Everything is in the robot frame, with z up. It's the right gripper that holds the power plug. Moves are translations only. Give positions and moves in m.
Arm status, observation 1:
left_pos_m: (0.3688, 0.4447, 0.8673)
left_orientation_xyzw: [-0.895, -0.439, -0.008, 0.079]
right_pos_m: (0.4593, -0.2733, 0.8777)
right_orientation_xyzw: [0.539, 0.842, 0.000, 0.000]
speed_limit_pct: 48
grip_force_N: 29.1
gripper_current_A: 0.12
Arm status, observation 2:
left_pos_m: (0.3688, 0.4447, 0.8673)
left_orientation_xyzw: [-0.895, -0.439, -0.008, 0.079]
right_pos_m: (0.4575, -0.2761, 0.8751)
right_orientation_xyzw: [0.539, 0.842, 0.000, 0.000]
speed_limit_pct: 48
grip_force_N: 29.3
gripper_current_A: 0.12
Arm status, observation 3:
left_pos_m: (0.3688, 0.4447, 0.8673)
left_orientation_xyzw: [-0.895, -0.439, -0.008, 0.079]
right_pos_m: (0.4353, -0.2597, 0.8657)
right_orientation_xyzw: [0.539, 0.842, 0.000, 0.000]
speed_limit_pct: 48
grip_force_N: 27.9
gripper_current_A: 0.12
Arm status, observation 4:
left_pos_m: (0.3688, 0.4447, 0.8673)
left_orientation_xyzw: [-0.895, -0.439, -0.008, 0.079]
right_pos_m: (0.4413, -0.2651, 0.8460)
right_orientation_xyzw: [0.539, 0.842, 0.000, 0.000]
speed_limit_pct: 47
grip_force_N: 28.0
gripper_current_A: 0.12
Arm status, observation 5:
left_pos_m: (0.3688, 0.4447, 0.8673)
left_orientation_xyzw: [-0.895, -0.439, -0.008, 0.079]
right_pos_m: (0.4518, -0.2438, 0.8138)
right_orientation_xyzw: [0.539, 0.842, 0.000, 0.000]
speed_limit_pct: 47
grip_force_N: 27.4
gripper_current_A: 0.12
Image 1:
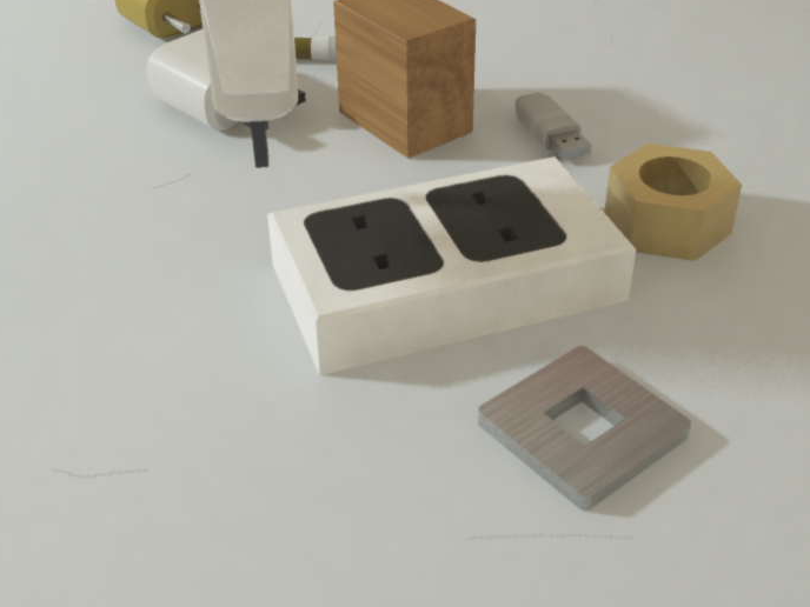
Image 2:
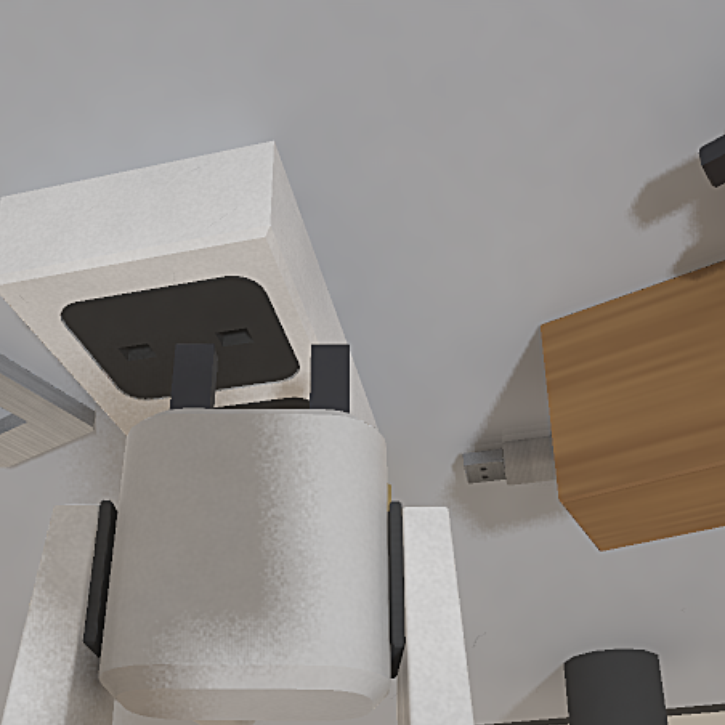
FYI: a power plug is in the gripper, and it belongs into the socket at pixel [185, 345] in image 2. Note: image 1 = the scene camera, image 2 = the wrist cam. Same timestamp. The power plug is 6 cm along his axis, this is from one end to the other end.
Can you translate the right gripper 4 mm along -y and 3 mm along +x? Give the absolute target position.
(0.4548, -0.2478, 0.8138)
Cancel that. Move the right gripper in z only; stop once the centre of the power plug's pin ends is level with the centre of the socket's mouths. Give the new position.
(0.4518, -0.2438, 0.7890)
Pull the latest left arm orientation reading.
[-0.895, -0.439, -0.008, 0.079]
